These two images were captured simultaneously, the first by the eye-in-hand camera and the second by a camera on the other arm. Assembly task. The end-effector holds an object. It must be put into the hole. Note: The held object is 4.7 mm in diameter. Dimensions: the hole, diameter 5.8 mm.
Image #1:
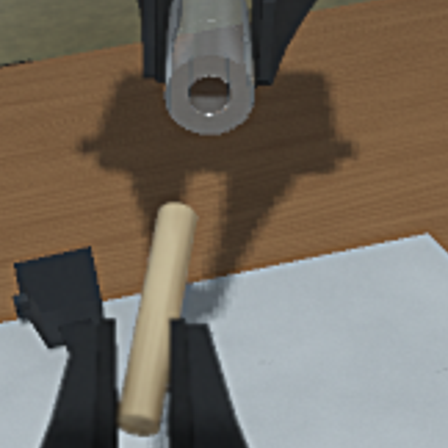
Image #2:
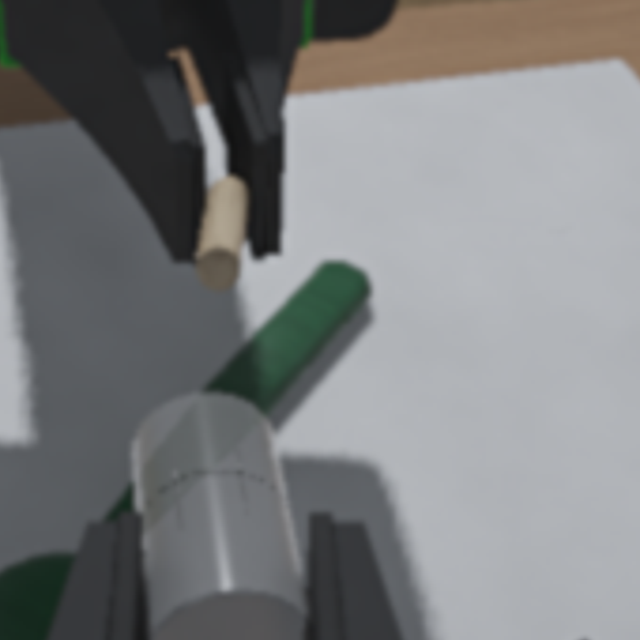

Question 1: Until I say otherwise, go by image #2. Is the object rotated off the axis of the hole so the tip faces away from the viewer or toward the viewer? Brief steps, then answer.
Tip at x=218, y=269
20 mm back along its center line: x=225, y=215
If it were straight, that would be at x=202, y=175
The difference has a component of 40.1 px away from the viewer
At about 7.87 px/mm, that's 40.1 / 7.87 = 5.1 mm
Its back end leans asin(5.1 / 20) = 15° that way, so its tip points toward the viewer
So: Toward

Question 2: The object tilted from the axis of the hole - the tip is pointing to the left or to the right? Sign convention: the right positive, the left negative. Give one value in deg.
-6
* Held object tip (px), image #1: x=177, y=216
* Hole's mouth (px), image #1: x=209, y=96
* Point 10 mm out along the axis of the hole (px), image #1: x=210, y=135
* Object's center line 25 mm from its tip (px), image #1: x=142, y=398
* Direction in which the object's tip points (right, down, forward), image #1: [0.17, -0.81, 0.56]
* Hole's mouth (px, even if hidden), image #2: x=204, y=450
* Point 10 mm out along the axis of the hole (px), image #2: x=194, y=383
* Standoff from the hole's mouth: 28.6 mm
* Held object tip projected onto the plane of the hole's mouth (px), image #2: x=249, y=443
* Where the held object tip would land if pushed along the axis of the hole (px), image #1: x=180, y=92
